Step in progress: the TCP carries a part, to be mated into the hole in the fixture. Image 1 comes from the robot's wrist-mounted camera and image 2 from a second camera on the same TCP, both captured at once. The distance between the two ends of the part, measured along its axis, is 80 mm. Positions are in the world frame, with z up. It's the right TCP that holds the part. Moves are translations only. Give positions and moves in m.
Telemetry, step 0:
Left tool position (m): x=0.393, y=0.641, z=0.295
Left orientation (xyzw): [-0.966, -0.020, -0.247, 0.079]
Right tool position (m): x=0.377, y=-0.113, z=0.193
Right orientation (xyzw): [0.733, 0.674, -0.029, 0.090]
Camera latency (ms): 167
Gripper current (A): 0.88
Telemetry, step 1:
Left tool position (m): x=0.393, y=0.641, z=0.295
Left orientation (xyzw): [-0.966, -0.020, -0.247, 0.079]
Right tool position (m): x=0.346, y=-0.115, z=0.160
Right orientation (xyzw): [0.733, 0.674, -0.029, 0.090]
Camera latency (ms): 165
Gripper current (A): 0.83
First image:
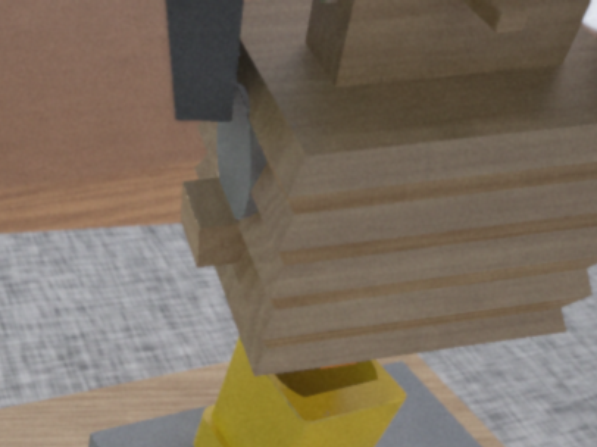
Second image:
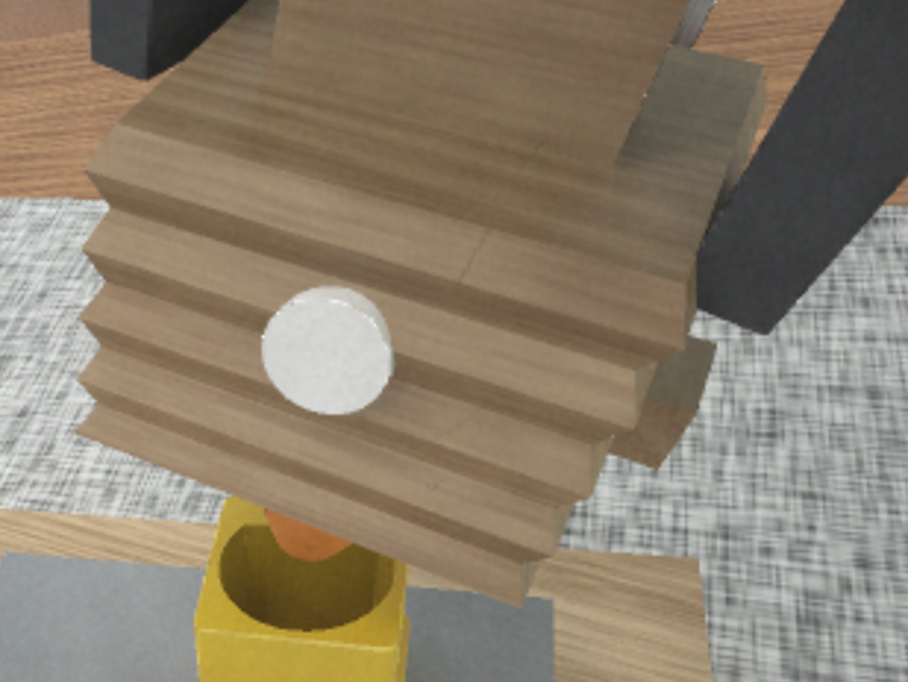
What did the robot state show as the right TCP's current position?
x=0.346, y=-0.115, z=0.160

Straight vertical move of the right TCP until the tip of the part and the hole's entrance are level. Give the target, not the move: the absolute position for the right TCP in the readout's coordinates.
x=0.346, y=-0.115, z=0.156

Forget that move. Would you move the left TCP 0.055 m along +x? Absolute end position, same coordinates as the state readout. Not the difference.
x=0.448, y=0.641, z=0.295
